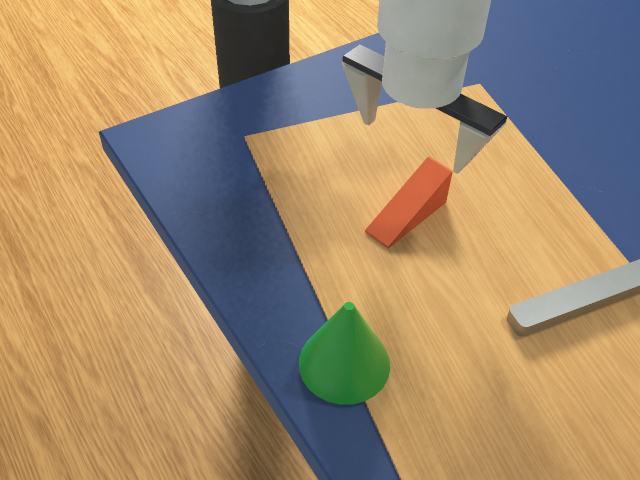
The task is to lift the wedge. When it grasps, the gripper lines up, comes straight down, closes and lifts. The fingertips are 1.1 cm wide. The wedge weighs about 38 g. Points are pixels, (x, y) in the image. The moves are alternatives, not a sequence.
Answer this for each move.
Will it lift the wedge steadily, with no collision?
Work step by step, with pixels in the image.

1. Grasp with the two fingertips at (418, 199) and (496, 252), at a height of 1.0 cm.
Way in: a finger hits the wedge at (421, 178).
Answer: No

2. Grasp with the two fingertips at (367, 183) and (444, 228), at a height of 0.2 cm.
Way in: clear.
The fingers overlap it by 2.6 cm from their tips.
Width at the pads: 2.5 cm
Once gripped, the pads press on it head-on.
Weight: about 38 g
Center of mass: (416, 200), 0.3 cm horizontally from the middle of where it's gripped
The pads can hold that.
Answer: Yes

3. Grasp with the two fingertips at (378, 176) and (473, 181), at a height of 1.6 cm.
Way in: clear.
The fingers overlap it by 2.2 cm from their tips.
They meet a corner or a slope.
That's too steep for friction to hold.
Answer: No

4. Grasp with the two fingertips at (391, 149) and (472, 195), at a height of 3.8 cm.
Way in: clear.
Between the pads: nothing. They close 0.2 cm short of it.
Answer: No

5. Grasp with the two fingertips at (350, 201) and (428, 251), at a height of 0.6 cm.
Way in: clear.
The fingers overlap it by 0.6 cm from their tips.
Width at the pads: 2.5 cm
Once gripped, the pads press on it head-on.
Weight: about 38 g
Center of mass: (416, 200), 3.4 cm horizontally from the middle of where it's gripped
The pads can hold that.
Answer: Yes

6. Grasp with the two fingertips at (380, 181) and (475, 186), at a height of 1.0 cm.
Way in: clear.
The fingers overlap it by 2.8 cm from their tips.
They meet a corner or a slope.
That's too steep for friction to hold.
Answer: No
